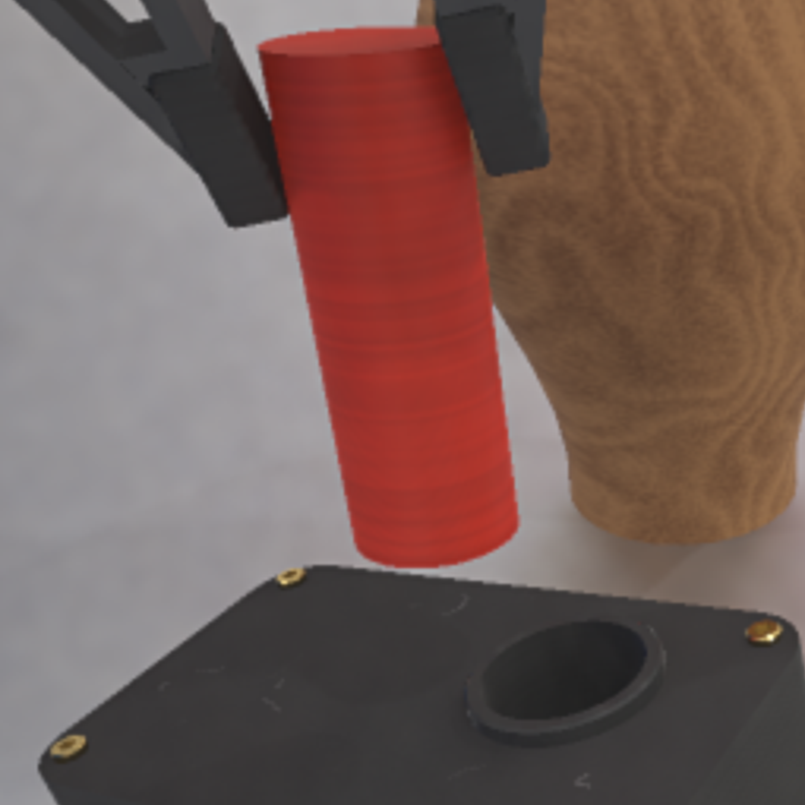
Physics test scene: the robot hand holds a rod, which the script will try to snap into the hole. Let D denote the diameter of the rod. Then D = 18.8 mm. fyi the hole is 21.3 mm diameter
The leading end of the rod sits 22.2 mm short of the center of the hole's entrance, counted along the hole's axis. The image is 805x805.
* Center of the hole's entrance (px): (563, 668)
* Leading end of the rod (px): (437, 529)
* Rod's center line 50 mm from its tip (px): (363, 71)
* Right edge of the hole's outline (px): (644, 642)
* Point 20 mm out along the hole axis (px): (521, 528)
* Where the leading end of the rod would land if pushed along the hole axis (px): (489, 685)
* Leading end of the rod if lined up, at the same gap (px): (516, 511)
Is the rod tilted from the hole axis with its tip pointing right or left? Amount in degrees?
Left, 8 degrees
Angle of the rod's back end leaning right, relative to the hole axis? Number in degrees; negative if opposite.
8
